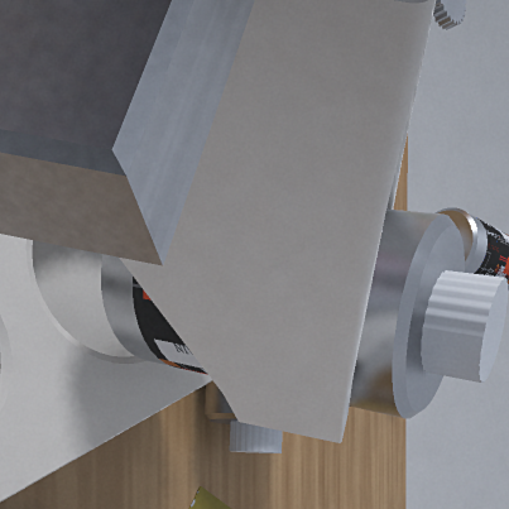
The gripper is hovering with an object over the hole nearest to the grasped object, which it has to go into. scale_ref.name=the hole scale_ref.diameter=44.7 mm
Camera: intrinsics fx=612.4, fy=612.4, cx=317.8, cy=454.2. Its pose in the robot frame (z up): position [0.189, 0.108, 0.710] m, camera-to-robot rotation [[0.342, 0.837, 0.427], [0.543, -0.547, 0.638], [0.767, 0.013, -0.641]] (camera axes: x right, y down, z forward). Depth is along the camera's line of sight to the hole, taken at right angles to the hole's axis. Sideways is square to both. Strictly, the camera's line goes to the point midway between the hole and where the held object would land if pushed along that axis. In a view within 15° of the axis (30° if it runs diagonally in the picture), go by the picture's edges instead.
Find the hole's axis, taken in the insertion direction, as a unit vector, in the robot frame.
[0.00, 0.00, -1.00]
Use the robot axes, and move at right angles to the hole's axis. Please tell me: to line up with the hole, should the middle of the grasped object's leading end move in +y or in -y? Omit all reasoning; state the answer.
-y
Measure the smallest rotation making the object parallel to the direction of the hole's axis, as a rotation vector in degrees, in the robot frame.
[6, -20, 0]
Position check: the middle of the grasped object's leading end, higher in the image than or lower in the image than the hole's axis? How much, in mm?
4 mm lower
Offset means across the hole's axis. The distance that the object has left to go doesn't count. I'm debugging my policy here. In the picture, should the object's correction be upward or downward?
Upward
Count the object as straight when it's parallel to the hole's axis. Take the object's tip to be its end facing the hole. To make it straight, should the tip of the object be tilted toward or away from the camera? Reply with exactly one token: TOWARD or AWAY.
AWAY
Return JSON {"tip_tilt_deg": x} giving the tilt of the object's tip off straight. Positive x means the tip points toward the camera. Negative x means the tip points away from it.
{"tip_tilt_deg": 9}
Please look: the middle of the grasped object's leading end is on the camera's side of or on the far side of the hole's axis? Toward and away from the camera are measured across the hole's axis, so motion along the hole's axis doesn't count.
far side
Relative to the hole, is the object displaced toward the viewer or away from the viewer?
Away from the viewer
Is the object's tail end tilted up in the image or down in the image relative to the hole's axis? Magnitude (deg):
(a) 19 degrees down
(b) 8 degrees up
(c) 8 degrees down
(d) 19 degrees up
a
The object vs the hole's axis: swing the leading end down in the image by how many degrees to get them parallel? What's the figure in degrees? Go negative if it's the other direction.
19
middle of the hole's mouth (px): (117, 272)
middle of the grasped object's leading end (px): (156, 278)
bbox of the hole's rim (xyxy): [35, 183, 185, 356]
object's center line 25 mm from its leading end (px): (236, 291)
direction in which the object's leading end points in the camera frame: [-0.89, -0.24, 0.39]
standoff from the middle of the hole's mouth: 11 mm
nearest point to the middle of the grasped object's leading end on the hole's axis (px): (142, 264)
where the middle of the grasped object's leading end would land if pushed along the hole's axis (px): (131, 285)
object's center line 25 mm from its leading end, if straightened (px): (219, 259)
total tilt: 21 degrees
